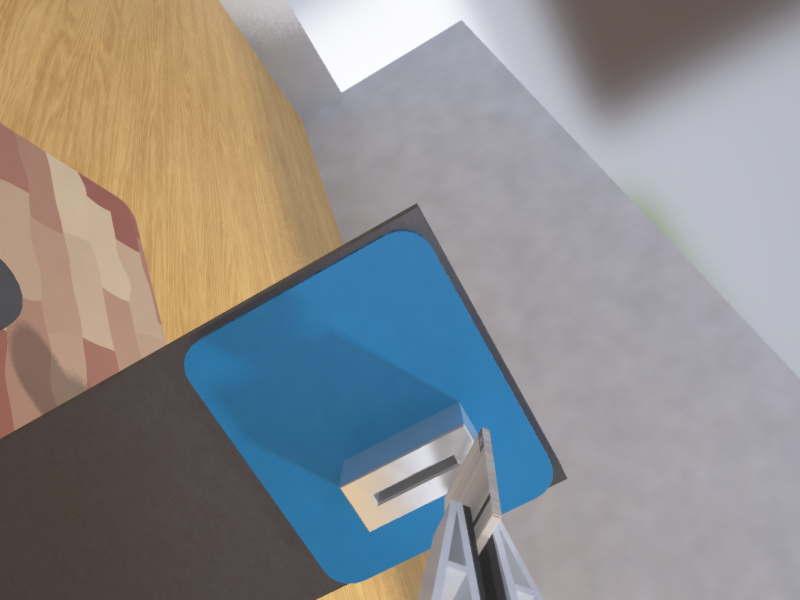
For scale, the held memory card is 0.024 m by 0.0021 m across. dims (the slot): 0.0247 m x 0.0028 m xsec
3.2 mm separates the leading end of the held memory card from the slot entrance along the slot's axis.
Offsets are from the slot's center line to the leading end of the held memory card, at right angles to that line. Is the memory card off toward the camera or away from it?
toward
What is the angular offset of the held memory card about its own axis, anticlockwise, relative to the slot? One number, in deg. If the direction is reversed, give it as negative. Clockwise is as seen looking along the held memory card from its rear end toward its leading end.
38.5
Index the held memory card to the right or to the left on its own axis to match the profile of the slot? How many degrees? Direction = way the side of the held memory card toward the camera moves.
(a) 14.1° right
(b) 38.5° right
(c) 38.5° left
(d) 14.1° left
b
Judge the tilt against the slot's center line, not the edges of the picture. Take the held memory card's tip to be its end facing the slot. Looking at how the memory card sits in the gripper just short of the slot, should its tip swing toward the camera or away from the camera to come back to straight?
Its tip should swing 4.5° away from the camera.
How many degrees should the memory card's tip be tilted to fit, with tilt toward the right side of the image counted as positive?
-3.9°
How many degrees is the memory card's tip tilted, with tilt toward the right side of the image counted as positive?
3.9°
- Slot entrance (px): (415, 480)
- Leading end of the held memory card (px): (466, 464)
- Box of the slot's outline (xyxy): [373, 455, 458, 503]
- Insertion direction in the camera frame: [-0.01, -0.26, 0.97]
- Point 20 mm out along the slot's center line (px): (416, 528)
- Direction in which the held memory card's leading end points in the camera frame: [0.05, -0.34, 0.94]
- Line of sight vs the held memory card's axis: 35.7°
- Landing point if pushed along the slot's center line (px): (465, 458)
